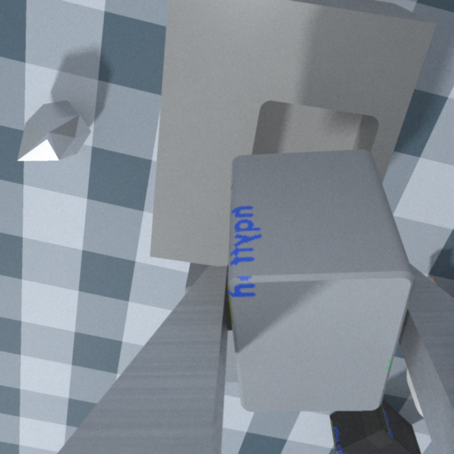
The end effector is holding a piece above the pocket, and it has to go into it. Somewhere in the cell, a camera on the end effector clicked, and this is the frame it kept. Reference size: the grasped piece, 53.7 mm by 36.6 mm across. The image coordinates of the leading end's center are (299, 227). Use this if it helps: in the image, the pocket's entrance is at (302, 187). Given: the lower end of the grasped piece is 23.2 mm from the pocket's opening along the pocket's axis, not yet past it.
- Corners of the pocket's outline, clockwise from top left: (261, 98), (381, 117), (336, 261), (235, 246)
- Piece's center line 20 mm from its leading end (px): (305, 277)
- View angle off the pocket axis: 27°
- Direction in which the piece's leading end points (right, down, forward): [0.03, -0.67, 0.74]
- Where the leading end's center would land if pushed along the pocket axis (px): (293, 191)
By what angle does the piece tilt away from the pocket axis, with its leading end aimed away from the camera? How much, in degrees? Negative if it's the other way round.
-11
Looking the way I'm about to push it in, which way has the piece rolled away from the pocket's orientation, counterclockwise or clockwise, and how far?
Counterclockwise, 12°.
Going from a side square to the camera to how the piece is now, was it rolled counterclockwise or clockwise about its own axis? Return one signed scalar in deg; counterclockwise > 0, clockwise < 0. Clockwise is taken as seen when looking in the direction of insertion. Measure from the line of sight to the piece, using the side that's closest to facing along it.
-6
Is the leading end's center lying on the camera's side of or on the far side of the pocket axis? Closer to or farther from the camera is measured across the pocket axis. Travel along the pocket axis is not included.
Far side
